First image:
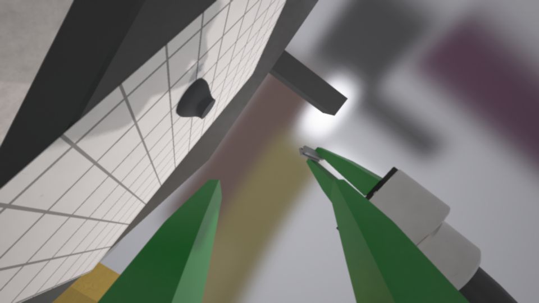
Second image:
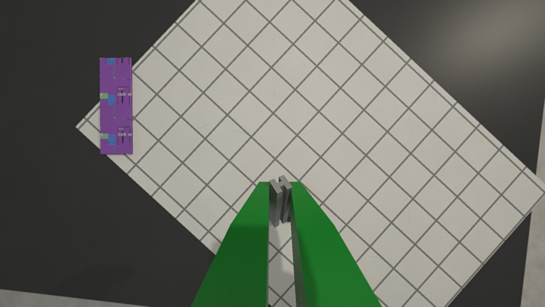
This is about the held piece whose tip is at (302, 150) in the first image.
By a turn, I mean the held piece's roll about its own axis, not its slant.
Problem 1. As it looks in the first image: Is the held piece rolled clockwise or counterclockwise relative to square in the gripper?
Clockwise
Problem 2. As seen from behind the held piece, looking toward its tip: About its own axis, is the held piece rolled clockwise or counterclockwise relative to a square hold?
Counterclockwise
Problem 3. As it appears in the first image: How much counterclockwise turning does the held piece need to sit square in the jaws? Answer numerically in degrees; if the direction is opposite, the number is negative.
28
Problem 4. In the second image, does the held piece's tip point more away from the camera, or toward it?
Away
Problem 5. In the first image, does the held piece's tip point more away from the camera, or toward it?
Toward
